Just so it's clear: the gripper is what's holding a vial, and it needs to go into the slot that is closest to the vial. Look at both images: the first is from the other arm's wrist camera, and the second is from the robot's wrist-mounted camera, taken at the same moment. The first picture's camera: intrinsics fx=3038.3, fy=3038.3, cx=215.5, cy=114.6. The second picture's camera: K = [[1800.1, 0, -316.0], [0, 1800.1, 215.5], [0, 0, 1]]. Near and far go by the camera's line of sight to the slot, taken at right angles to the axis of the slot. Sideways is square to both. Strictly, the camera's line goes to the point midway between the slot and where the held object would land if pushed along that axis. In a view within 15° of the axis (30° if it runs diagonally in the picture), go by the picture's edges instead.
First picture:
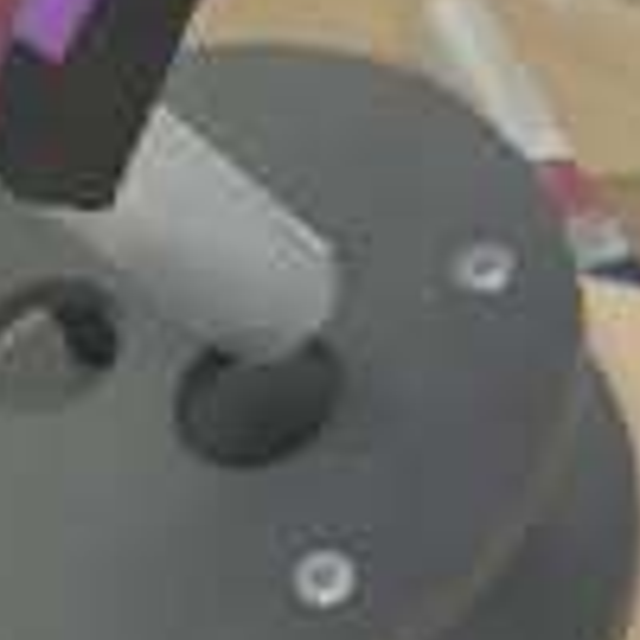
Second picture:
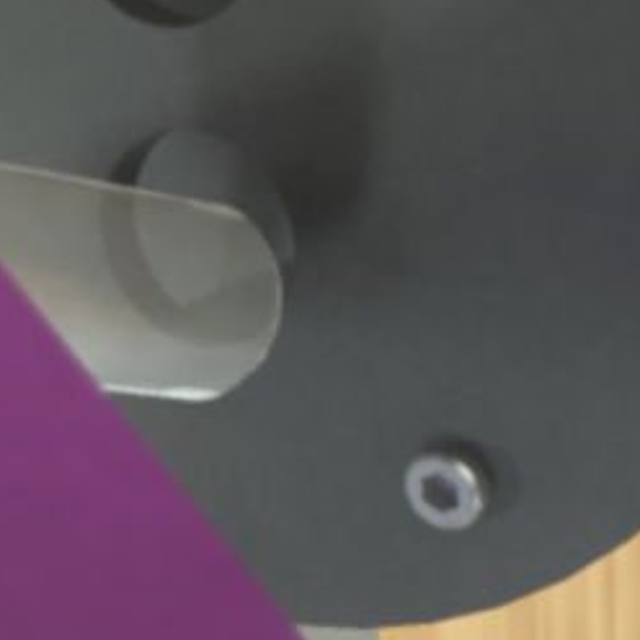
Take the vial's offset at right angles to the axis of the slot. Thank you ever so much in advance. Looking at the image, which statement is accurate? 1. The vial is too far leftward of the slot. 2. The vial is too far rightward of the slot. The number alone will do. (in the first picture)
2
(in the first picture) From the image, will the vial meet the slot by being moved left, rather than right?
Yes
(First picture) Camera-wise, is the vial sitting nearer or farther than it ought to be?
farther
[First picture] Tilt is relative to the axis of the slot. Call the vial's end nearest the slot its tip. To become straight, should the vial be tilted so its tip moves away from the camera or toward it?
It should be tilted so its tip moves away from the camera.
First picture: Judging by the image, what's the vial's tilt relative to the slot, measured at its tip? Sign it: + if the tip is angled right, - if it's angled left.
21°
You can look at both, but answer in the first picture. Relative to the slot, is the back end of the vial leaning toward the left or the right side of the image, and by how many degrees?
Toward the left side, 21 degrees
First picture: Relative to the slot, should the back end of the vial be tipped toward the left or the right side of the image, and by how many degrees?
Toward the right side, 21 degrees
